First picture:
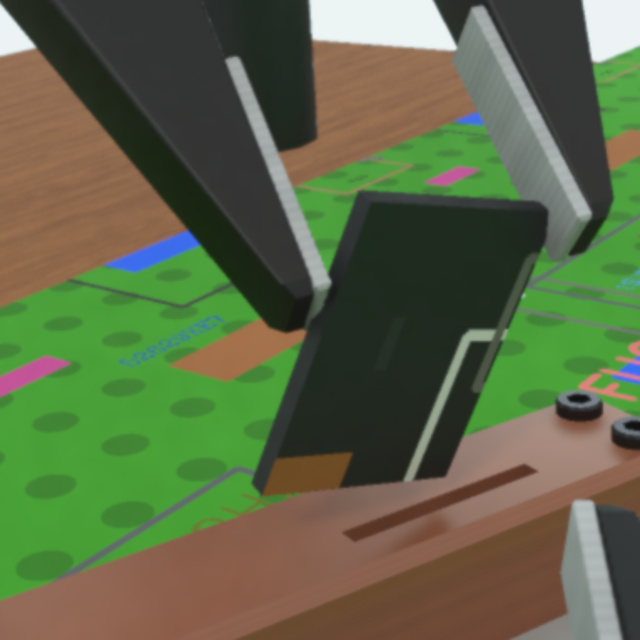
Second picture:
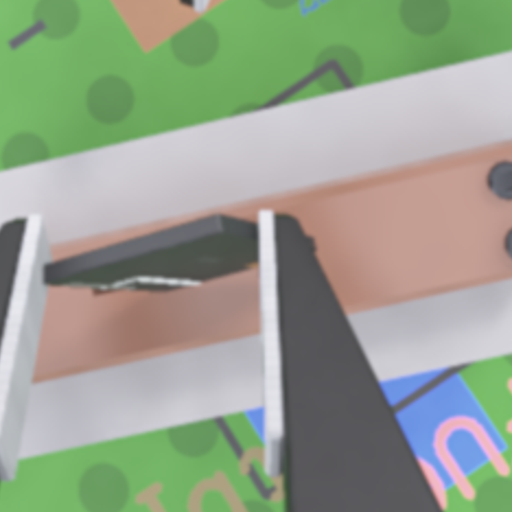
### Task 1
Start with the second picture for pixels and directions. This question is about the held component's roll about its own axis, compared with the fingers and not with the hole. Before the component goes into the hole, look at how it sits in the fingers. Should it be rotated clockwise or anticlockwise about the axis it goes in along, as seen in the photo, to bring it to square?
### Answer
It should be rotated clockwise.

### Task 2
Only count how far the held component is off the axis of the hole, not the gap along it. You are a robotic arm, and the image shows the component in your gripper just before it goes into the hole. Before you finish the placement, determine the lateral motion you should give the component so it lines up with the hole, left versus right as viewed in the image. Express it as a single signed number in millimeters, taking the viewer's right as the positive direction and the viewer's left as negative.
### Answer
-10.7 mm

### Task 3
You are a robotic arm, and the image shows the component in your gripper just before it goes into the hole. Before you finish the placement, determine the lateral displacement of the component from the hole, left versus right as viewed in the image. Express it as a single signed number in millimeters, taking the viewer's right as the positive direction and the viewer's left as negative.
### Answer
+10.7 mm

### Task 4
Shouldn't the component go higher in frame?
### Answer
No

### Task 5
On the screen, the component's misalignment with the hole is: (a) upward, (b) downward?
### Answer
(a) upward

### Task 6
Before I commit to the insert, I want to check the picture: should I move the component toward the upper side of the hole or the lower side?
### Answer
Move it toward the lower side in the picture.

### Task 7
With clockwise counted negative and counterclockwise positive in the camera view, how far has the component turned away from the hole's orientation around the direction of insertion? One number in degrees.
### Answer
+2°

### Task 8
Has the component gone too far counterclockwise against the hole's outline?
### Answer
Yes

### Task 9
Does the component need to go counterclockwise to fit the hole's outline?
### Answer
No

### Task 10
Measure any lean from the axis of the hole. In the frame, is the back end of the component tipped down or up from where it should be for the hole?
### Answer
up

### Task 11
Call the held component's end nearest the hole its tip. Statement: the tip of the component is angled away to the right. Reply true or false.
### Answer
true
